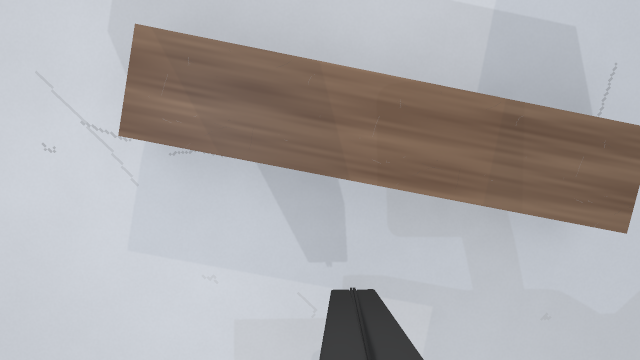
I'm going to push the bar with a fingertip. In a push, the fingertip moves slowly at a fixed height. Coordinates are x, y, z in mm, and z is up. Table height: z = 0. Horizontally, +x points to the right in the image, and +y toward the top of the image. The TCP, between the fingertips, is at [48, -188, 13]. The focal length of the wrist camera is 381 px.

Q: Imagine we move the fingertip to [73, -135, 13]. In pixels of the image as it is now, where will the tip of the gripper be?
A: [446, 120]

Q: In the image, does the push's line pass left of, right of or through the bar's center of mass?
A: Right of it

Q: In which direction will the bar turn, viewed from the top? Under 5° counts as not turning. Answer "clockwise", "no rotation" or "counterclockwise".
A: counterclockwise
